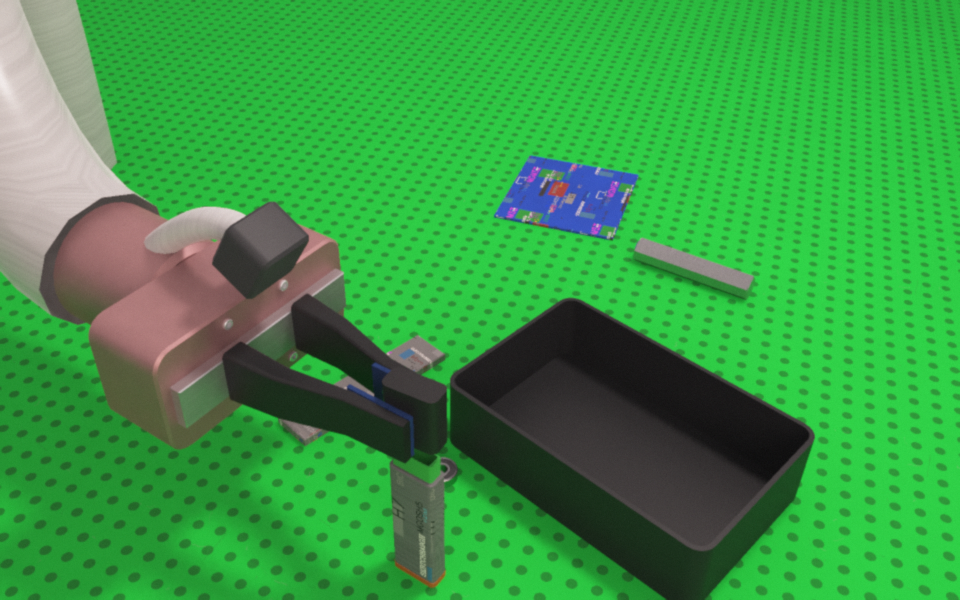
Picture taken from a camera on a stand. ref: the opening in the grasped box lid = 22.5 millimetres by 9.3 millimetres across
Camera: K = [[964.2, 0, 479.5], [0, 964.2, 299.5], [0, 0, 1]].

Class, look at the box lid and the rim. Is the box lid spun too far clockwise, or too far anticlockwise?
anticlockwise

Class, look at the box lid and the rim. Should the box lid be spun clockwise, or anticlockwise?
clockwise

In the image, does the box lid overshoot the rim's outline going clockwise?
No.

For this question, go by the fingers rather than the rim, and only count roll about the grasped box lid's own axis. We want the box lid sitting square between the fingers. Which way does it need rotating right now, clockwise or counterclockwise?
It needs rotating clockwise, by 6°.

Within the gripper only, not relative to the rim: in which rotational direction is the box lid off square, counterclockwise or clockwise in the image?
Counterclockwise
